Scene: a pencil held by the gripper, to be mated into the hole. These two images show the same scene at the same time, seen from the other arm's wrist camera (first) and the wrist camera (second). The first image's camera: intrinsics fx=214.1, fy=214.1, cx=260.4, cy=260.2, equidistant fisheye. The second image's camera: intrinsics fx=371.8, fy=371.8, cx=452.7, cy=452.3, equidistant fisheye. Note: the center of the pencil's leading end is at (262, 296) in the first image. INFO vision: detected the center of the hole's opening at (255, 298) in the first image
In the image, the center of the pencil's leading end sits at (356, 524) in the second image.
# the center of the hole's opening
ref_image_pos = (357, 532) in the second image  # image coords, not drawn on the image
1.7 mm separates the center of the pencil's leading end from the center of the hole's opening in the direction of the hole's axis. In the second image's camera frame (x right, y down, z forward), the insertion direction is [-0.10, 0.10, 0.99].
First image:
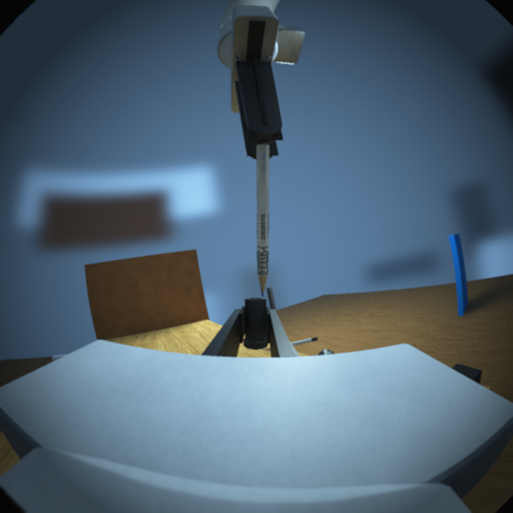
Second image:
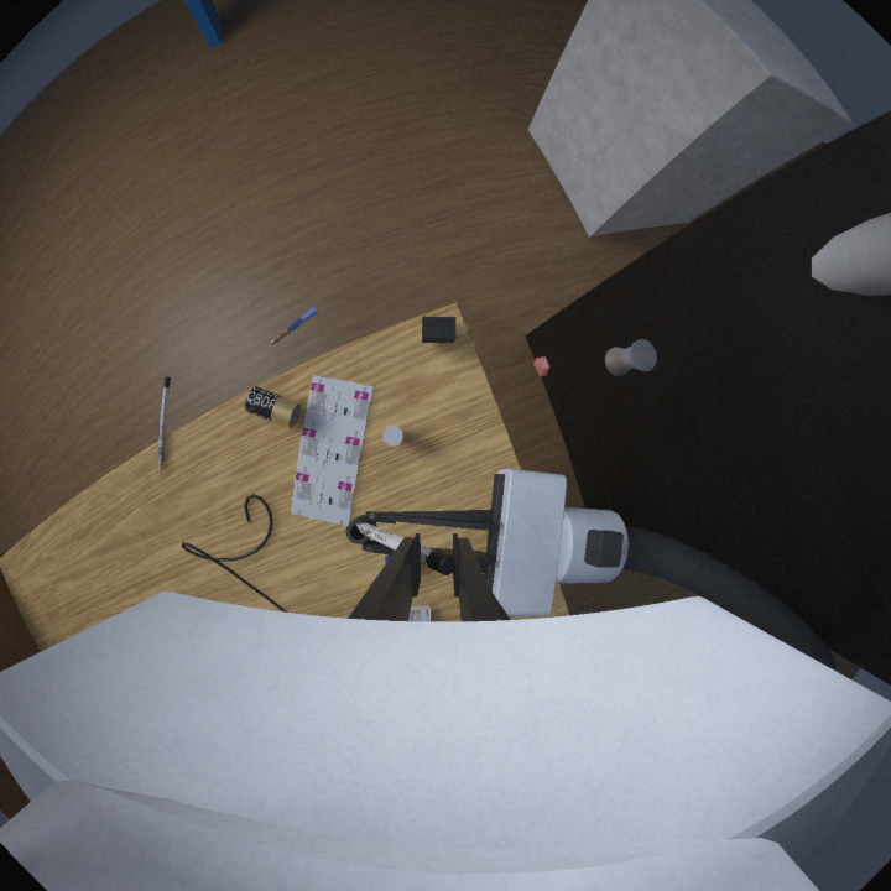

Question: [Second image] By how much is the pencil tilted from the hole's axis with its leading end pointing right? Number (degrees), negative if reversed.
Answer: -26

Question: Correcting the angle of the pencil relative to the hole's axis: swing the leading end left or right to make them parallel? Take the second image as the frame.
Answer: Right

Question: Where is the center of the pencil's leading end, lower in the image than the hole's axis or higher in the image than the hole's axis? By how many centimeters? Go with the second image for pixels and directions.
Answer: Higher, 0.61 cm

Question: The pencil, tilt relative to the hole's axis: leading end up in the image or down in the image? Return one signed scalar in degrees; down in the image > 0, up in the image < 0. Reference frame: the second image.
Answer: -3
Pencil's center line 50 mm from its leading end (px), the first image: (262, 240)
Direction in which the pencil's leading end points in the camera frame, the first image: [0.00, 0.93, 0.36]
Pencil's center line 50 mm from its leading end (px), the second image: (379, 535)
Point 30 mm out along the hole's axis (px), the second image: (351, 537)
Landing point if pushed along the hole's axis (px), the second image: (357, 524)
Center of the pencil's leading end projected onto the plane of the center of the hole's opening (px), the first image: (262, 298)

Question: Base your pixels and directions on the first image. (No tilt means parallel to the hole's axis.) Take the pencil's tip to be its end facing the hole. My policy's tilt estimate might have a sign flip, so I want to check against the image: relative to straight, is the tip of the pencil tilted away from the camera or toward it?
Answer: The tip is tilted away from the camera.

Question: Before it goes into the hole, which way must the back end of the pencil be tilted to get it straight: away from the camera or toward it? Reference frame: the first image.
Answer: The back end must be tilted 26° away from the camera.
